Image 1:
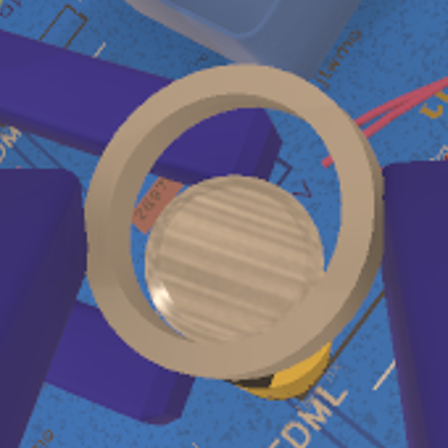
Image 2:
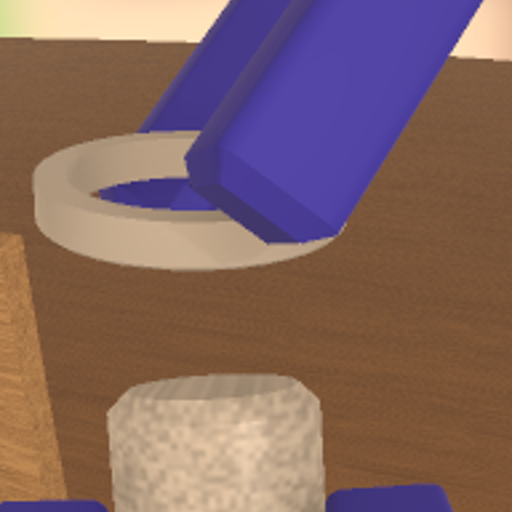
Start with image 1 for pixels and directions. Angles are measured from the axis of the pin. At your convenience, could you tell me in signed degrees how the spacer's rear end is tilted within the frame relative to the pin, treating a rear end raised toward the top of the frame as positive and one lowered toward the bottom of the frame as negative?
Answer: +2°

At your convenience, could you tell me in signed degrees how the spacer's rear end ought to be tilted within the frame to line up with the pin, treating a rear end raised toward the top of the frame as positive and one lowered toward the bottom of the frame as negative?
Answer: -2°

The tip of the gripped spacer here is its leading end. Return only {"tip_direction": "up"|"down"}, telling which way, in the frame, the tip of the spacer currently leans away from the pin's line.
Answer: {"tip_direction": "down"}

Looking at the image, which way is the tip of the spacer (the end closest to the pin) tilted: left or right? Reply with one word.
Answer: right

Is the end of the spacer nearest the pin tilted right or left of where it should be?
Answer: right

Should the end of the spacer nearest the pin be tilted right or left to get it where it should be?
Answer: left

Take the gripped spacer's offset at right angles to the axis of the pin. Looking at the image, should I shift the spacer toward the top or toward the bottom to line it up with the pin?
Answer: Shift it toward the bottom of the image.

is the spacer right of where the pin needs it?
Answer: yes

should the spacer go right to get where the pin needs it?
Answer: no

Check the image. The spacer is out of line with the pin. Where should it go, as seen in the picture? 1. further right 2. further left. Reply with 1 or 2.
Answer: 2
